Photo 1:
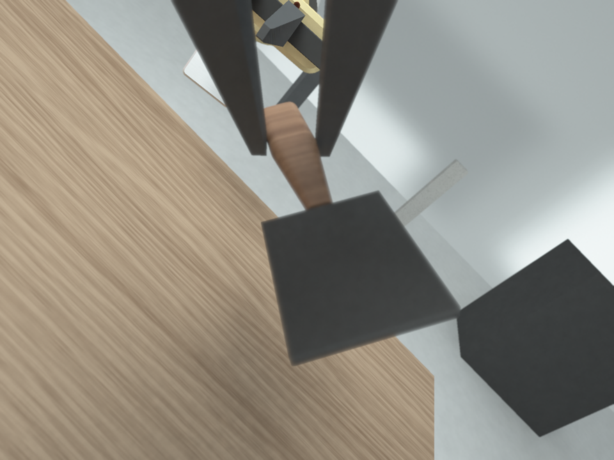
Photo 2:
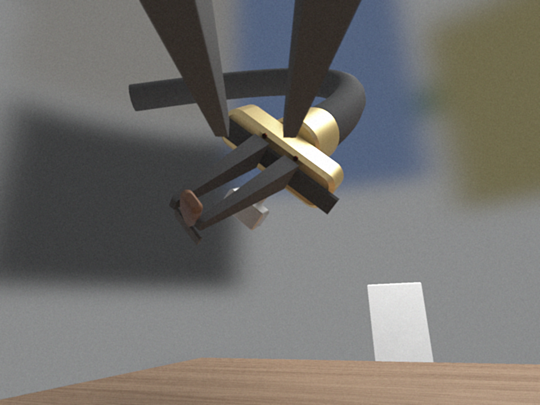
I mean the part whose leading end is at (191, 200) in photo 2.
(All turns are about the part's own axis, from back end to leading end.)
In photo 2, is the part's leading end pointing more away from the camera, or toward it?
Toward

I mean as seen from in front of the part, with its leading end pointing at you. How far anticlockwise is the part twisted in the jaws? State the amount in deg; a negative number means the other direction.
-11
